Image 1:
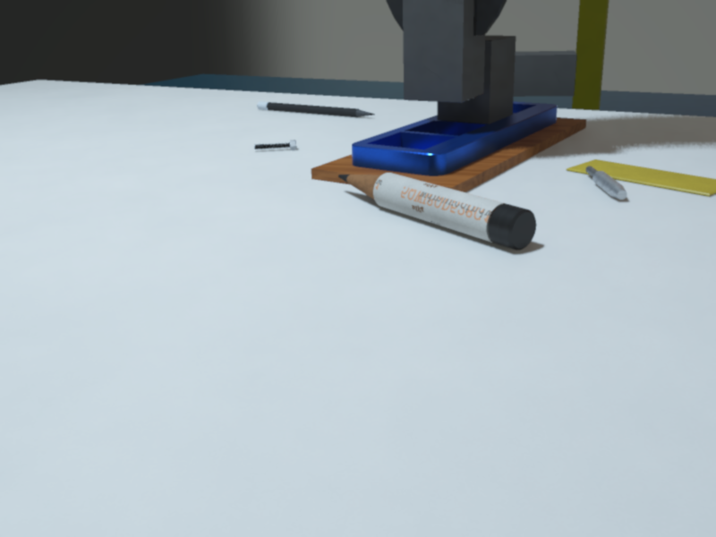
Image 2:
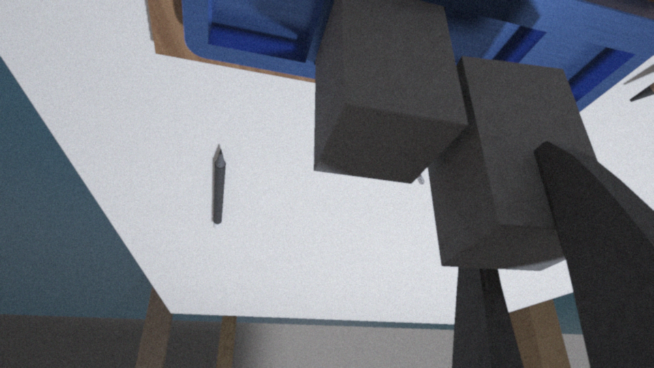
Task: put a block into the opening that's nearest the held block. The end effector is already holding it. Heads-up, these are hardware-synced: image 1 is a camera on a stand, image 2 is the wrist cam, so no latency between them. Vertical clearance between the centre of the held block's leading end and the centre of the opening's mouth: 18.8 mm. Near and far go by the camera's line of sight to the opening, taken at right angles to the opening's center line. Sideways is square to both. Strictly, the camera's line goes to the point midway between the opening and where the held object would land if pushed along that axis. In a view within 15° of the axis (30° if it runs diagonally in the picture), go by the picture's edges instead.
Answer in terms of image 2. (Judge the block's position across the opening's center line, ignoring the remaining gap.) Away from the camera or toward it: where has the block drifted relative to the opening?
Away from it
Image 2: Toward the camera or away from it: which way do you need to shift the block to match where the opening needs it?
Toward
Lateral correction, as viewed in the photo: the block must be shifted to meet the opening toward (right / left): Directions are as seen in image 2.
Left
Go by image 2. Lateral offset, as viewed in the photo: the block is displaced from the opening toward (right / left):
Right
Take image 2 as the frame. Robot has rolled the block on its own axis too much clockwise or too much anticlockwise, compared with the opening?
anticlockwise
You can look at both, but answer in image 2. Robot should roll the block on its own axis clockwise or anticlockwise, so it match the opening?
clockwise
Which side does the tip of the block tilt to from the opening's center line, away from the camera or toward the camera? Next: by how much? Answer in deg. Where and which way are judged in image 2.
0.0°
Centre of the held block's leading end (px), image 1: (444, 97)
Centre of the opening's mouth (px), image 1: (445, 127)
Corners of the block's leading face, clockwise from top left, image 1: (403, 100), (428, 91), (483, 93), (461, 103)
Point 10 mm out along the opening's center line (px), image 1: (445, 111)
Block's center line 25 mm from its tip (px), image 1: (444, 53)
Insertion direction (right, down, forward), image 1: [0.04, 0.93, 0.37]
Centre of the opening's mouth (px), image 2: (472, 59)
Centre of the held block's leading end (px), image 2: (485, 97)
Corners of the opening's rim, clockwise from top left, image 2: (455, 9), (547, 32), (485, 98), (408, 83)
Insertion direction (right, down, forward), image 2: [0.00, -0.88, 0.48]
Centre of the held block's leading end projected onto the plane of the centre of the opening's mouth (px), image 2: (476, 60)
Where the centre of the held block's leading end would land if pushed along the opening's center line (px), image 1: (444, 128)
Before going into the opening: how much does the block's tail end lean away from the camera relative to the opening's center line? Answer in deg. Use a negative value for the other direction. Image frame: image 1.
0.0
